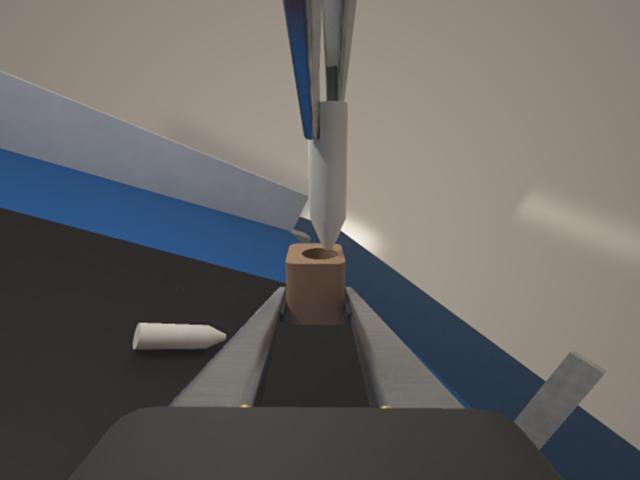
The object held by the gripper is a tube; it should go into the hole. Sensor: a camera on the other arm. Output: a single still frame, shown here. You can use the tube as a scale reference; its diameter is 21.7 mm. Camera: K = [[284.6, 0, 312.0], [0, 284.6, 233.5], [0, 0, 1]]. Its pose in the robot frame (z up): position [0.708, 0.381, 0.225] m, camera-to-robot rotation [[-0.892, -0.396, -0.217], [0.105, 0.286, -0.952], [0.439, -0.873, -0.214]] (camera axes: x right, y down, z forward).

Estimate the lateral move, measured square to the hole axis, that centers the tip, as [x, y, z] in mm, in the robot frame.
[4.3, -3.1, -2.2]

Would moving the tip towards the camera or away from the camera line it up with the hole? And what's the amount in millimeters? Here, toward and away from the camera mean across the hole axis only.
2.4 mm away

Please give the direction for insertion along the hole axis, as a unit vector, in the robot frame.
[-0.44, 0.03, -0.90]

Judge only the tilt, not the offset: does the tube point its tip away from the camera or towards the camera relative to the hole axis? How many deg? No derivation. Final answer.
2 degrees away

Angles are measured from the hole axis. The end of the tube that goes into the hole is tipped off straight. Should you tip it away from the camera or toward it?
toward

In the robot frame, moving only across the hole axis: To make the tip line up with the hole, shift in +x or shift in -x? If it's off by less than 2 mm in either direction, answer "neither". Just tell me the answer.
+x

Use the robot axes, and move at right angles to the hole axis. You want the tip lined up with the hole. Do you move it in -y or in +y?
-y

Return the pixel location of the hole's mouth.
(319, 253)

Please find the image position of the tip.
(328, 248)

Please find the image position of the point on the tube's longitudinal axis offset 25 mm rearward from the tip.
(328, 208)

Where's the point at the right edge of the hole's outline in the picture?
(337, 253)

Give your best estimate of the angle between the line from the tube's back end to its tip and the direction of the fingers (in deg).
0

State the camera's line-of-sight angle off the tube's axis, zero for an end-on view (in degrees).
70

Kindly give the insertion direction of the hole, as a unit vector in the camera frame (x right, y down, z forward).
[0.00, 0.97, 0.26]

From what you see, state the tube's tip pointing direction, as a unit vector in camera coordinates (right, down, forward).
[0.02, 0.96, 0.29]

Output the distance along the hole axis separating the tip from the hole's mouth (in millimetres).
4.2

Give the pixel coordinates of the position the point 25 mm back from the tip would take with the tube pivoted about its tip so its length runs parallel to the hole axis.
(328, 207)

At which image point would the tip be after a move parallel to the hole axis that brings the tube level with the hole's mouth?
(328, 254)
